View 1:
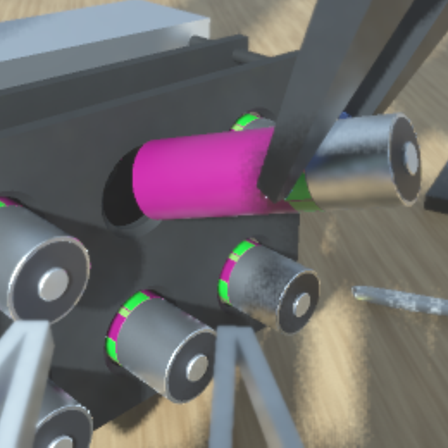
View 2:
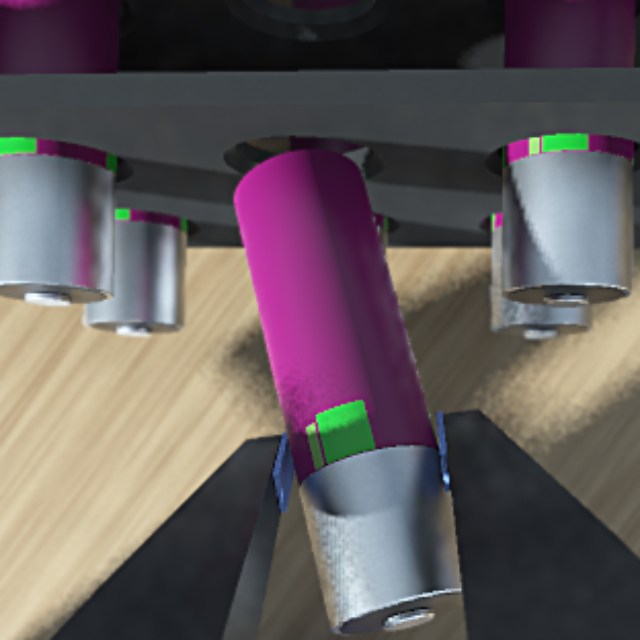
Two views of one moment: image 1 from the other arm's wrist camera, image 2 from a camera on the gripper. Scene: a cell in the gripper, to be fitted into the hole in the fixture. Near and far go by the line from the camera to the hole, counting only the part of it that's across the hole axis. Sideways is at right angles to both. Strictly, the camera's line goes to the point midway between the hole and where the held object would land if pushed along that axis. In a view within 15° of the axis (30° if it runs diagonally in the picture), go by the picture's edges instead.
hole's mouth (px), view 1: (141, 191)
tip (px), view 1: (155, 179)
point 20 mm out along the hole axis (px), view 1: (191, 216)
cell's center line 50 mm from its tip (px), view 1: (326, 165)
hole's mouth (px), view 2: (305, 162)
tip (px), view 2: (298, 189)
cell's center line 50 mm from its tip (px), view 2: (372, 478)
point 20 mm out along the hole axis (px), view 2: (303, 282)
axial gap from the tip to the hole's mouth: 6.1 mm
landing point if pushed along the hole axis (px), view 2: (299, 152)
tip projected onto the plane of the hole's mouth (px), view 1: (141, 172)
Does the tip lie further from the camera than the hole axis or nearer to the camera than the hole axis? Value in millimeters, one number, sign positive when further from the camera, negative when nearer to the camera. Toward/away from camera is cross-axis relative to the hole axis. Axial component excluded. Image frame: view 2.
-5.4
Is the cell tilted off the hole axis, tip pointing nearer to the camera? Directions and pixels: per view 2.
no
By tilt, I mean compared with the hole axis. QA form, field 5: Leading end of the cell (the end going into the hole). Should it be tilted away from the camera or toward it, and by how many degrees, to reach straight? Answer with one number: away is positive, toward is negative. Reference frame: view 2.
-20.2°
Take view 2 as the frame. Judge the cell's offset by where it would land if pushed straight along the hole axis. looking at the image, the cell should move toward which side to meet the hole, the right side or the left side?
the right side
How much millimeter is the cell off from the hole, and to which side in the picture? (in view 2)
1.0 mm to the left
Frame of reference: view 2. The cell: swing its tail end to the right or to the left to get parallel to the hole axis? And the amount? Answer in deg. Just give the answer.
left, 12.9 degrees
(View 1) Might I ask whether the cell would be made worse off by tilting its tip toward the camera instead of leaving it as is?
Yes
